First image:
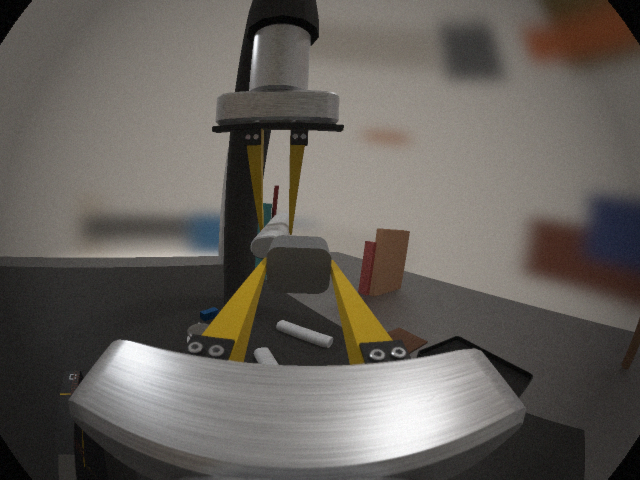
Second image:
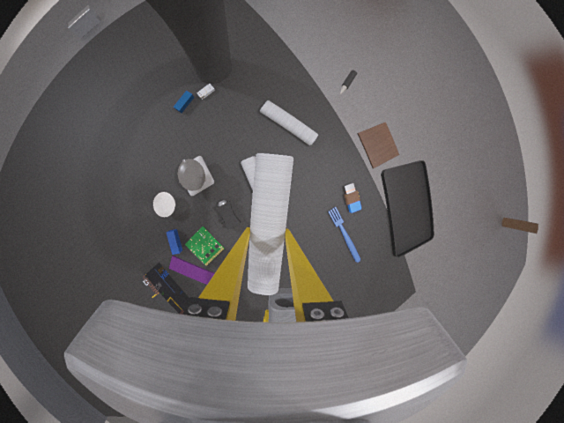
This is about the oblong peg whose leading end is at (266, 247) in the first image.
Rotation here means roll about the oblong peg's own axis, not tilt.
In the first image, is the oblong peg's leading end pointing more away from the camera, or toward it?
toward

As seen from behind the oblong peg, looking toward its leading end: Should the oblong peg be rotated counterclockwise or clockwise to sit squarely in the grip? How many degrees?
counterclockwise, 9°
